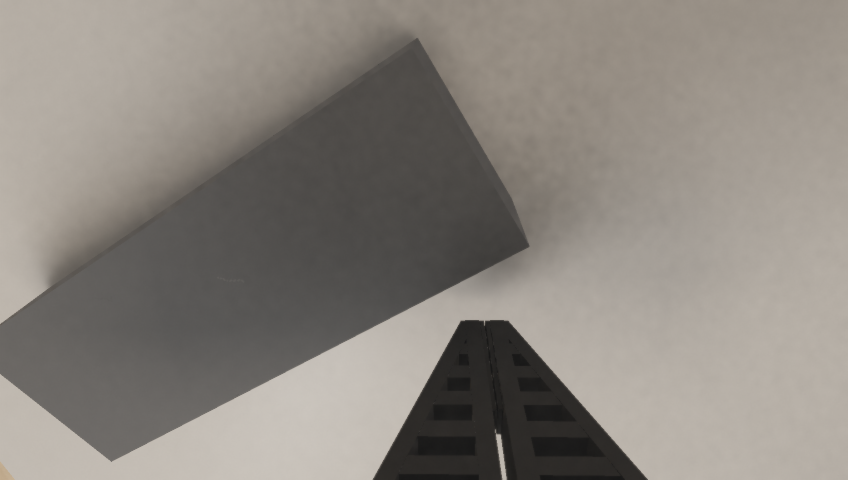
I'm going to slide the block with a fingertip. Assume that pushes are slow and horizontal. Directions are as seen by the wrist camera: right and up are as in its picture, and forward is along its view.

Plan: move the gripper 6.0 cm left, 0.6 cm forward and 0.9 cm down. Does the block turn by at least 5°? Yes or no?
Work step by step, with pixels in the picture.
The push goes from (483, 331) to (229, 363).
In the picture, it goes mostly left.
The center of mass is at (249, 271).
The push's line passes below the center of mass.
Pushing left, below the center of mass, turns it clockwise.
Answer: Yes

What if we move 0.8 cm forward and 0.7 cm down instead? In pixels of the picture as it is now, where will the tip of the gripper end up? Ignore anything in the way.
(479, 355)

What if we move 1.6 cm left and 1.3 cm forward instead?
(416, 322)
